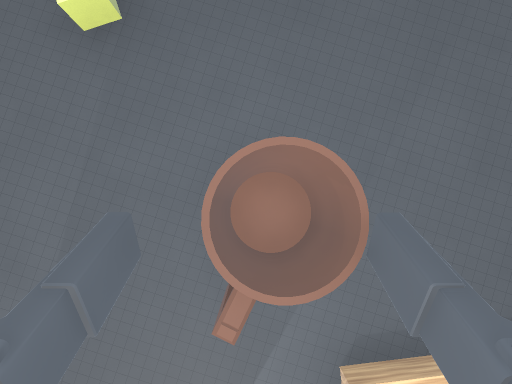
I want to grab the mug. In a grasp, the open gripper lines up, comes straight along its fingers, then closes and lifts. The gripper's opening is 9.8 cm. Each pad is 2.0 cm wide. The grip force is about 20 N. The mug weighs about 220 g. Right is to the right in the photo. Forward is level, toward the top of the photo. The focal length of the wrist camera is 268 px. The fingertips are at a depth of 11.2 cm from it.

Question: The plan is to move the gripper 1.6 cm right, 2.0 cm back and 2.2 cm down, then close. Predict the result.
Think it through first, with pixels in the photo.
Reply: Open fingertips: (187, 270) and (384, 270)
Their height above the table: 8.4 cm
Way in: clear.
The fingers overlap it by 2.2 cm from their tips.
Width at the pads: 6.0 cm
Once gripped, the pads press on it about 30° from head-on.
Weight: about 220 g
Center of mass: (270, 223)
The pads can hold that.
Answer: It's held firmly, and lifts cleanly.

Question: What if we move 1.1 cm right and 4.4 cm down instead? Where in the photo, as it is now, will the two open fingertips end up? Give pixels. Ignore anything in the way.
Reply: (188, 226) and (356, 226)

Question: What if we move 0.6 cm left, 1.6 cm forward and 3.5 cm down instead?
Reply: (153, 198) and (331, 199)
